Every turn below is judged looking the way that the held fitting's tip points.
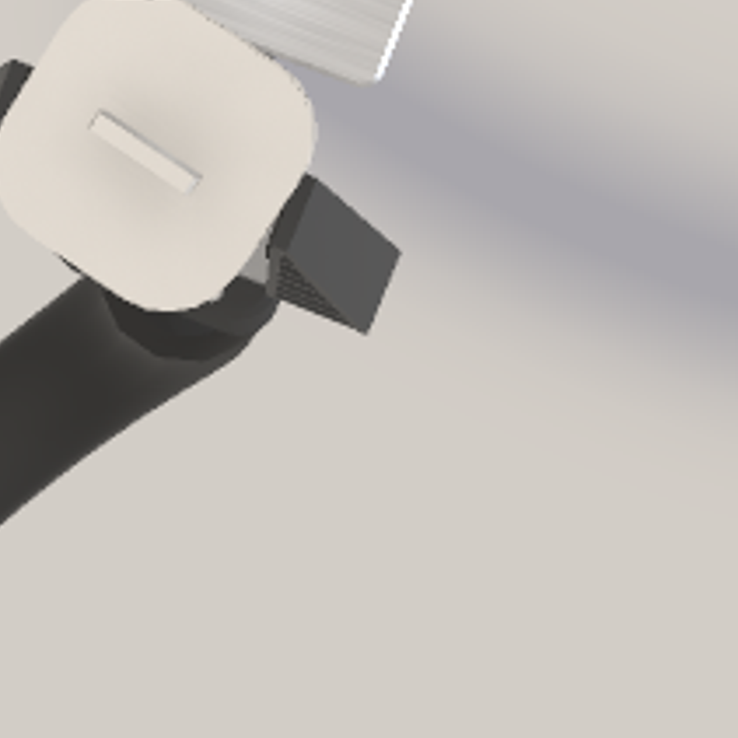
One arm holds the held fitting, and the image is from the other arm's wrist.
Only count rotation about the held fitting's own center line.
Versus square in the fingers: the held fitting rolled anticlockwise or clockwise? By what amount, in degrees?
anticlockwise, 12°
